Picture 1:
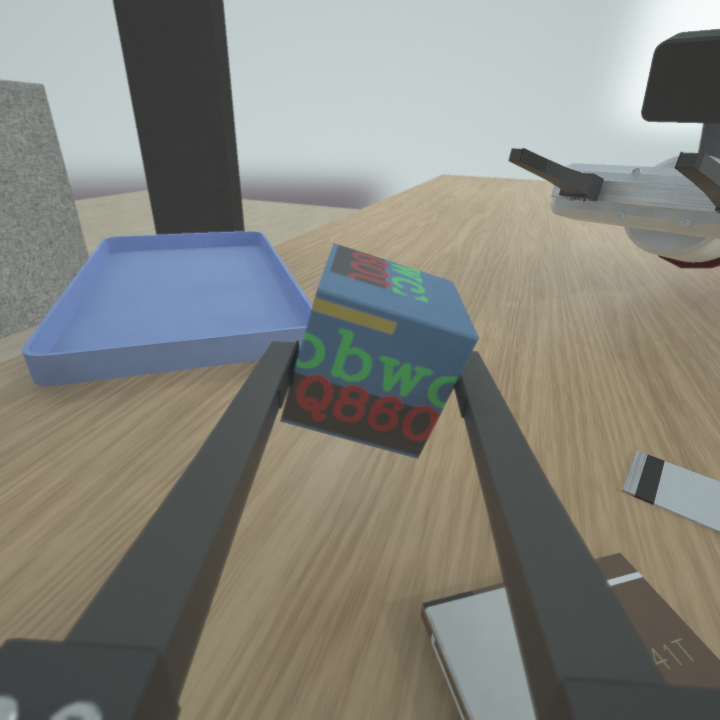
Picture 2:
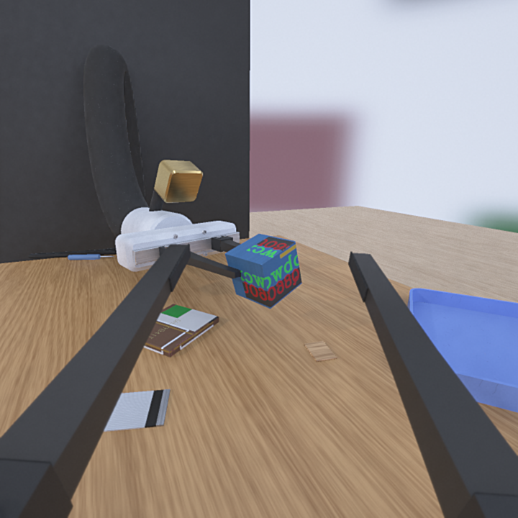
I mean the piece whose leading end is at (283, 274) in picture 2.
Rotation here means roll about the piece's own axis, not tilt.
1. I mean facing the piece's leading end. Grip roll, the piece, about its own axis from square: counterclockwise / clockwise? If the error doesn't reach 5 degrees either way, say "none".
Counterclockwise
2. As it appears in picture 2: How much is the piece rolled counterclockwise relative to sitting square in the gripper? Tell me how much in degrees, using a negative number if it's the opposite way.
+16
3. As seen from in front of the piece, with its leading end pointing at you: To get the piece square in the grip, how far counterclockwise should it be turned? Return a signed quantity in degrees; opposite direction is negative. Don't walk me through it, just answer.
-16
